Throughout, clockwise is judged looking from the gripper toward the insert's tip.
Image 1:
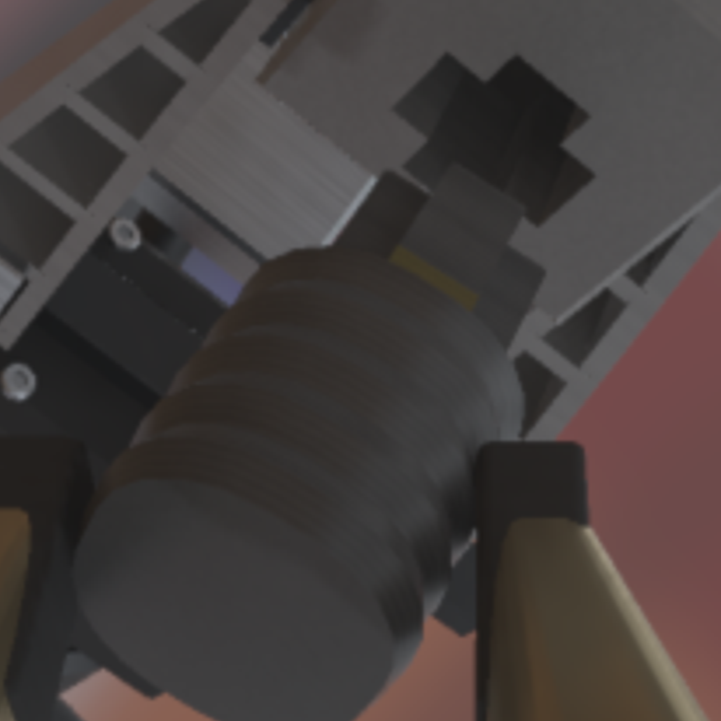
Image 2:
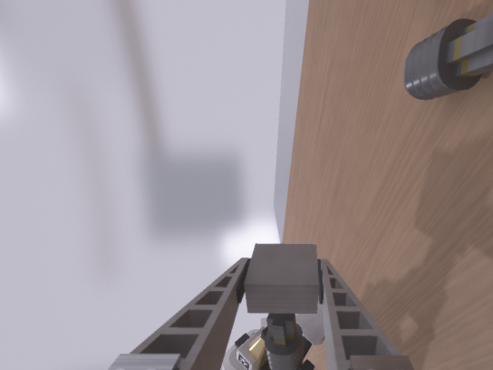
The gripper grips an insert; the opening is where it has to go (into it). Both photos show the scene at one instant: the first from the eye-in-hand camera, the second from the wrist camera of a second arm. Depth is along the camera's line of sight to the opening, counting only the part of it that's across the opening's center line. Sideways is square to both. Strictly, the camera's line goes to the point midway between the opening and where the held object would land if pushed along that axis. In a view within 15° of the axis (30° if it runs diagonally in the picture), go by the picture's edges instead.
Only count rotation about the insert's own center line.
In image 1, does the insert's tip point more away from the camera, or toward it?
away
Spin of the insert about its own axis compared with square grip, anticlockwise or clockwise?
clockwise
